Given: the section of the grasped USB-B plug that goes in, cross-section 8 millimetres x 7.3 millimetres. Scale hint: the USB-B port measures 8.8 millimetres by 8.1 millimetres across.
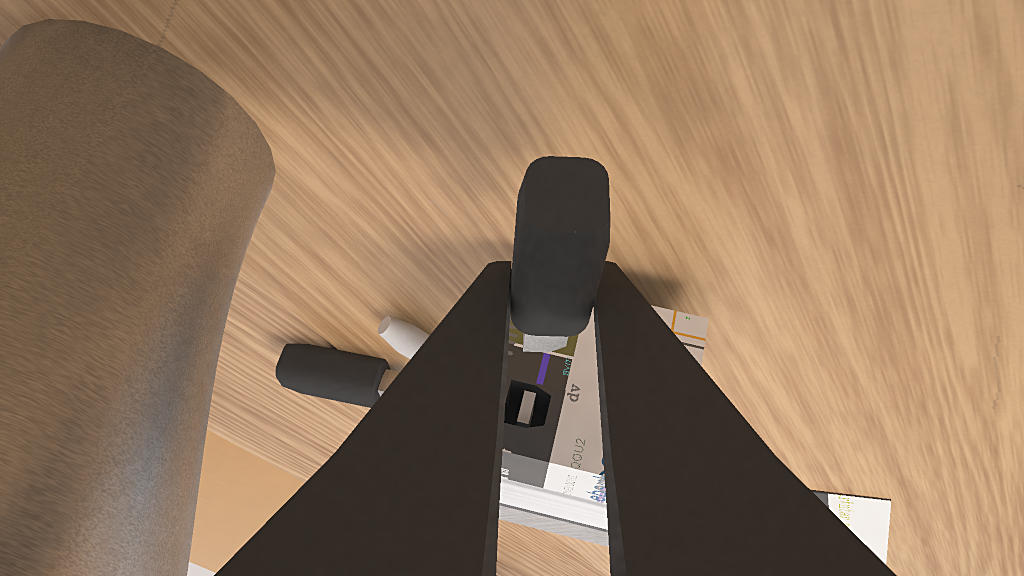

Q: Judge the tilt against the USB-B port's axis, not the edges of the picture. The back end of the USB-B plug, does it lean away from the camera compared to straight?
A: No
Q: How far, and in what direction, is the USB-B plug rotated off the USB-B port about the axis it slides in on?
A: 13 degrees counterclockwise
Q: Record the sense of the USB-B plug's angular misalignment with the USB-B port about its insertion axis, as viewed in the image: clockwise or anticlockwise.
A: anticlockwise
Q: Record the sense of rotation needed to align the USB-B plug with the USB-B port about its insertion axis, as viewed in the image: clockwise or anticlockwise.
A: clockwise
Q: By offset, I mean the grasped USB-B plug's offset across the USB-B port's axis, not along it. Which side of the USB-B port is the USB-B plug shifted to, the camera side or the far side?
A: The far side, 6 mm.
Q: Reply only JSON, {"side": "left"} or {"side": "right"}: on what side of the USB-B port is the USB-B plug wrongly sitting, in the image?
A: {"side": "right"}
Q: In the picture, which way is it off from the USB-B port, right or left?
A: right
